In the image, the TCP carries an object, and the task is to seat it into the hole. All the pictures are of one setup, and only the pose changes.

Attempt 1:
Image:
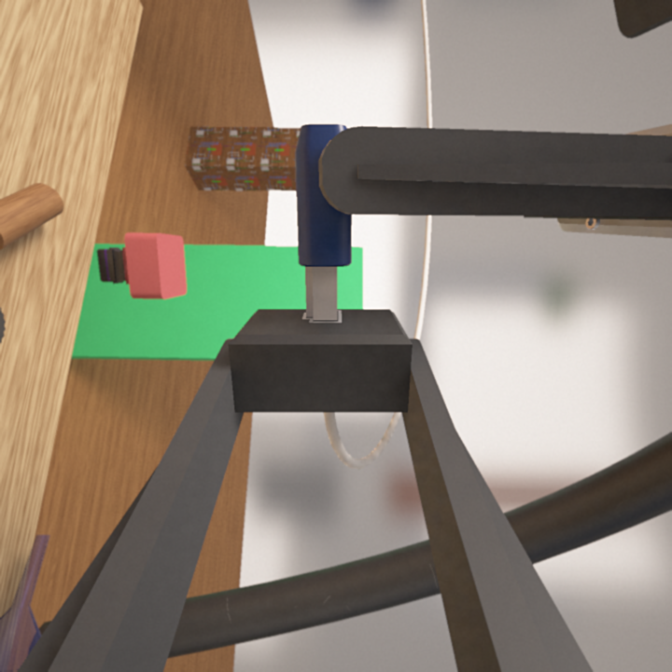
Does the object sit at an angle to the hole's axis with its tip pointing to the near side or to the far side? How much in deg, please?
0 degrees
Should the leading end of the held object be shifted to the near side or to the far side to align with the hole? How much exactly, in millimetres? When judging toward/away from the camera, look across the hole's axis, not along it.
0.0 mm
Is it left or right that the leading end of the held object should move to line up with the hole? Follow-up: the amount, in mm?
0.1 mm right
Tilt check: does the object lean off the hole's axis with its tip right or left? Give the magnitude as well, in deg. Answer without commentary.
0 degrees
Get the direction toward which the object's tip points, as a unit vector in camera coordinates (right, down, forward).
[0.00, 0.95, 0.32]

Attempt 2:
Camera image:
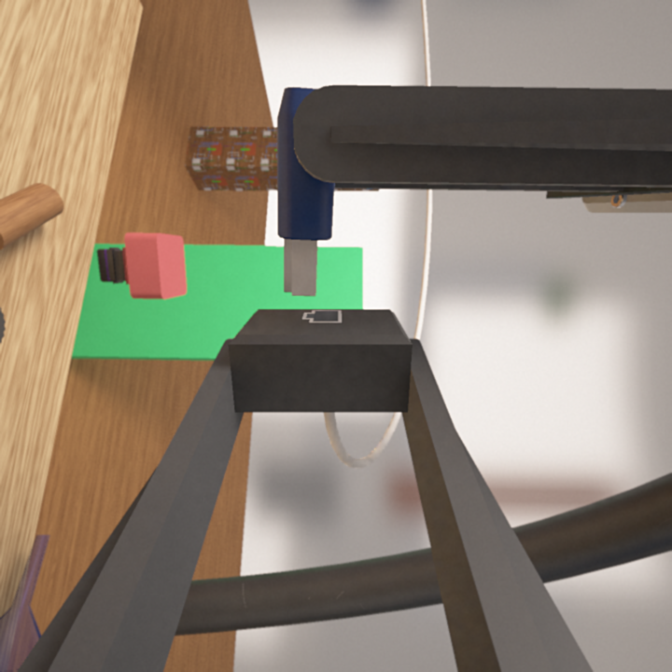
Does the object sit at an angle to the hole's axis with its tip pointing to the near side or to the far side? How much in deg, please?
3 degrees to the far side
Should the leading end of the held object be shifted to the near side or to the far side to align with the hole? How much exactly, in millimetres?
0.4 mm to the near side
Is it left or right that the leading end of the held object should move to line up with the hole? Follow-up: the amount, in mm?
6.3 mm right
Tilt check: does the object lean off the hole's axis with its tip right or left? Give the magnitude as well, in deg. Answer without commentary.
3 degrees left
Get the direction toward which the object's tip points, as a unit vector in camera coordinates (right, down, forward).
[-0.05, 0.93, 0.36]

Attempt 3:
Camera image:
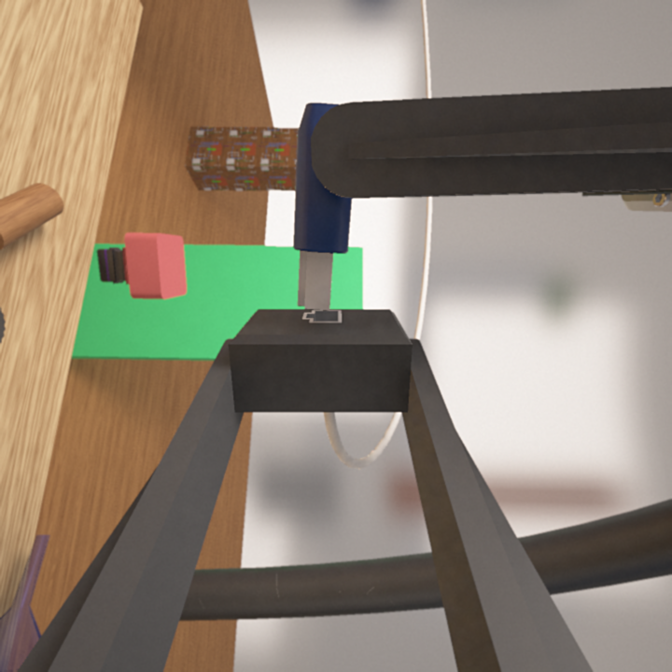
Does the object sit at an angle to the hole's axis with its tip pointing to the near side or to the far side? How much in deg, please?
2 degrees to the near side
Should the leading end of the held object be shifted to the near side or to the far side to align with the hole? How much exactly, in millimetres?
3.6 mm to the far side
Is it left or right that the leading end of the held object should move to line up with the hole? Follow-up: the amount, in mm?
2.3 mm right
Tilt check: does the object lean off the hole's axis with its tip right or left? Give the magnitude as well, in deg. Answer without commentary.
4 degrees left
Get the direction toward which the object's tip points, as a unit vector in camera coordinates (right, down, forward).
[-0.07, 0.96, 0.28]

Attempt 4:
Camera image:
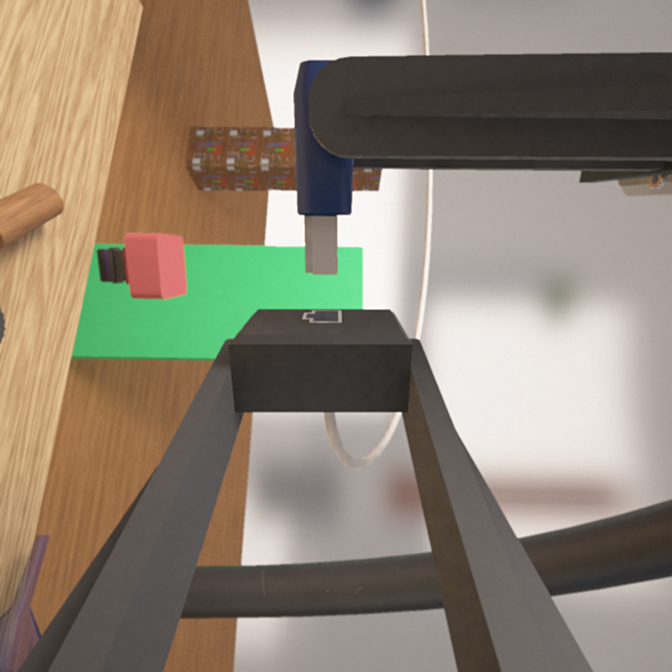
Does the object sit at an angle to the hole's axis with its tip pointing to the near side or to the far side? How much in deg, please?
0 degrees
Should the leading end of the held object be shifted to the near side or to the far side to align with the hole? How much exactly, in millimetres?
0.0 mm
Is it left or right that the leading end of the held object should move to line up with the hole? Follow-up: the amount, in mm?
0.0 mm
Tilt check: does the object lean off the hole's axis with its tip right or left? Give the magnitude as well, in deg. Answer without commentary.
0 degrees
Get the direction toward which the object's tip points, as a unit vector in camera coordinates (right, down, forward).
[0.00, 0.95, 0.32]

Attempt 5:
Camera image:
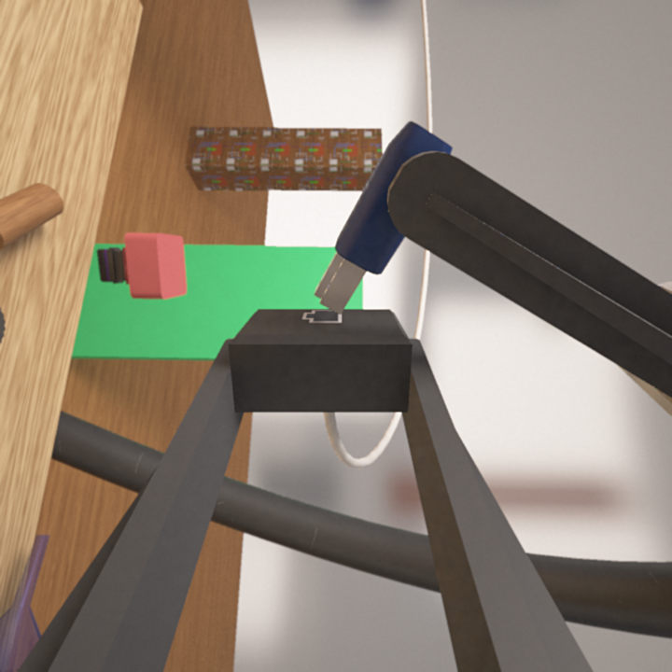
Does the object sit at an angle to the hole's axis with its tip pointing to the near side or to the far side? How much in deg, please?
13 degrees to the far side
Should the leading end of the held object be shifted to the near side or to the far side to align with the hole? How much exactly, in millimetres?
0.1 mm to the far side
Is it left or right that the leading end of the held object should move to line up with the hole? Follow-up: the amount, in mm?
1.6 mm left
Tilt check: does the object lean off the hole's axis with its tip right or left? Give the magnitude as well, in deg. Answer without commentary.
28 degrees left
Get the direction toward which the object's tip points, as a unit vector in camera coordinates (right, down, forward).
[-0.48, 0.75, 0.45]

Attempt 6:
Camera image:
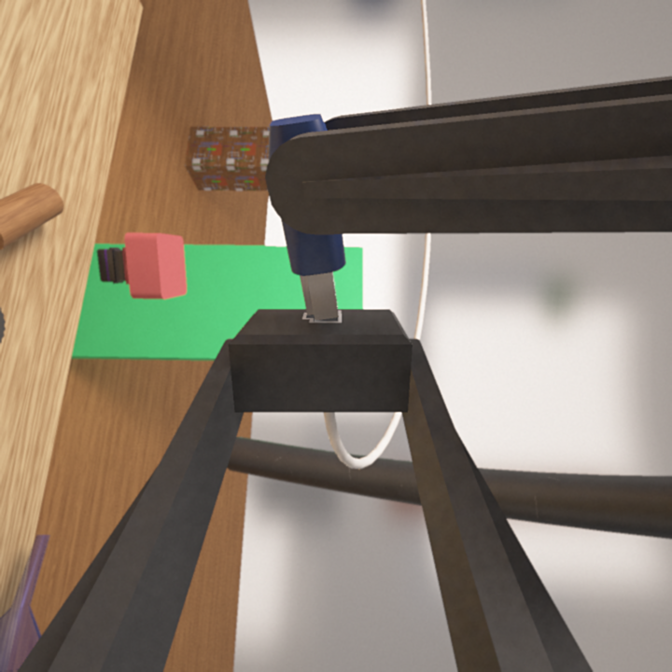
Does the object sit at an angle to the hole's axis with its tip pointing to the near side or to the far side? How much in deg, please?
17 degrees to the far side
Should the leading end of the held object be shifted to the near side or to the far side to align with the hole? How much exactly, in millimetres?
0.0 mm
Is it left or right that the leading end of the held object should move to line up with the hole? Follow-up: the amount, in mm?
0.1 mm left
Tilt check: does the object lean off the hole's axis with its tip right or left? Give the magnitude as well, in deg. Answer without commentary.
7 degrees right
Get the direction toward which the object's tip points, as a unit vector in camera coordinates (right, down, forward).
[0.12, 0.80, 0.58]

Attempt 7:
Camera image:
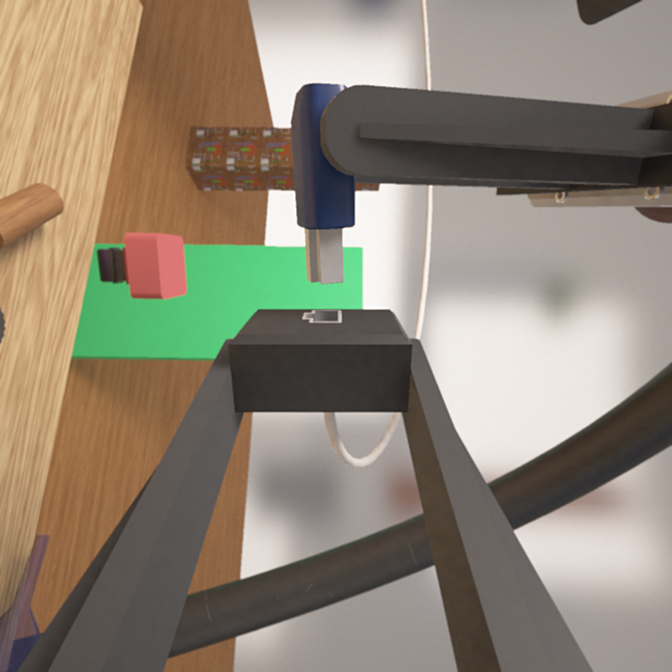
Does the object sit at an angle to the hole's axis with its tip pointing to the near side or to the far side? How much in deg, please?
2 degrees to the far side
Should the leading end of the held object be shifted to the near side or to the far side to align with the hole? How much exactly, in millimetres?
5.6 mm to the near side
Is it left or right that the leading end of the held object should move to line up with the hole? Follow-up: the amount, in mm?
0.4 mm left
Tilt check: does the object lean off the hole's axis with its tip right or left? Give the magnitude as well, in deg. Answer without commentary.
2 degrees right
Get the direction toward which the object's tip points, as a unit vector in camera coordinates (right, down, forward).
[0.03, 0.93, 0.36]
